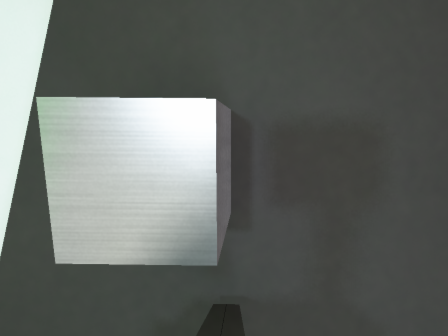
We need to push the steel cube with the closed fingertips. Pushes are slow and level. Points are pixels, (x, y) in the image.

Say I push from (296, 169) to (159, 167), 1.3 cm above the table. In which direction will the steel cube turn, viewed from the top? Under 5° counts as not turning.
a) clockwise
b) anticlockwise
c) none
c

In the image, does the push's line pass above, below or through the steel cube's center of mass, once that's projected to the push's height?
Through it

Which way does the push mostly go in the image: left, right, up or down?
left
